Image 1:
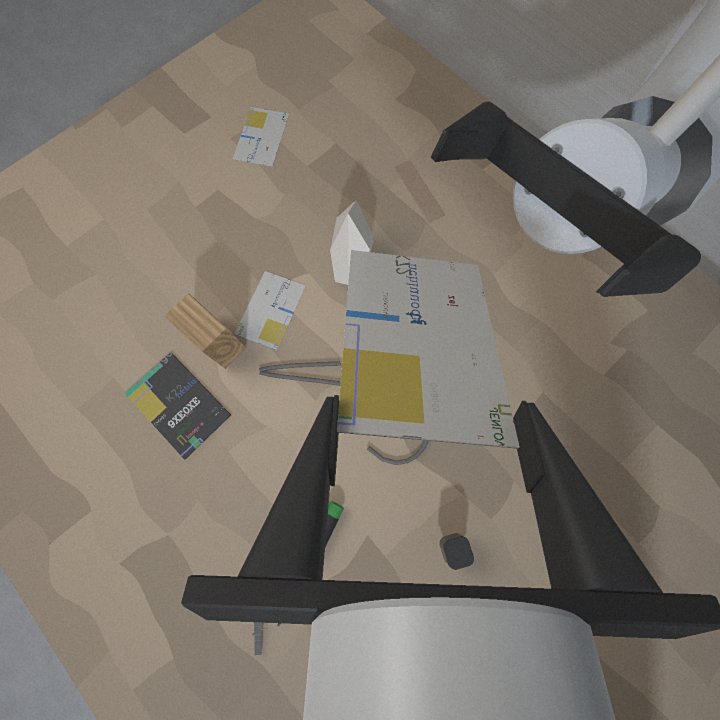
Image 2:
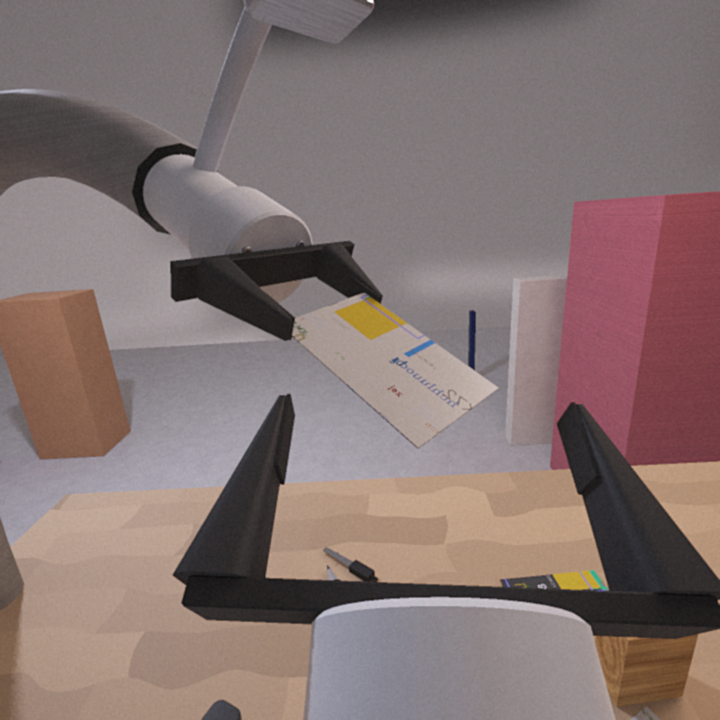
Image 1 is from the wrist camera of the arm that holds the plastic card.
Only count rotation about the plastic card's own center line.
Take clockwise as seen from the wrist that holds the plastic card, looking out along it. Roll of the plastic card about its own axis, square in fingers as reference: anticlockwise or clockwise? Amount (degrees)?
clockwise, 7°
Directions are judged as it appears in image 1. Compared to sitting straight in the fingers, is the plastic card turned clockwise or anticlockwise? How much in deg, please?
clockwise, 7°
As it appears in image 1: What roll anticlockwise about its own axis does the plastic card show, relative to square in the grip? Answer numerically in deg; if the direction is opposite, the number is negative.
-7
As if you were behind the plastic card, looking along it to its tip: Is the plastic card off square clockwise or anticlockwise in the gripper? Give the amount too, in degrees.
clockwise, 7°
